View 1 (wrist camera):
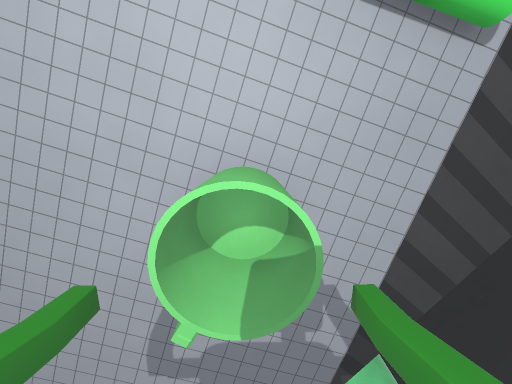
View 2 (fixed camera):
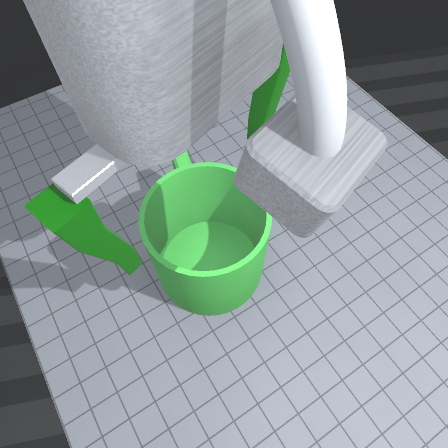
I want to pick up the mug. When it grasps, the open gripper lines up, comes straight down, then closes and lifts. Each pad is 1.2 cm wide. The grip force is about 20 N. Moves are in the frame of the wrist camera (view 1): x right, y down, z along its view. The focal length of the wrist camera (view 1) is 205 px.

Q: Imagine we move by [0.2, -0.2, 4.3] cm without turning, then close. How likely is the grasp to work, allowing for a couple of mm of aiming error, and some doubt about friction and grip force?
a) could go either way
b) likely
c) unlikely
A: b

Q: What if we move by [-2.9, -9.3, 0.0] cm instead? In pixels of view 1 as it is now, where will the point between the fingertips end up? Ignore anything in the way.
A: [160, 80]

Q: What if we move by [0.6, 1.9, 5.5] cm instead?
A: [247, 283]

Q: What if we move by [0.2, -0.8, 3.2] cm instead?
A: [237, 255]

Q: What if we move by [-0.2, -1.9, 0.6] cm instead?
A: [225, 249]
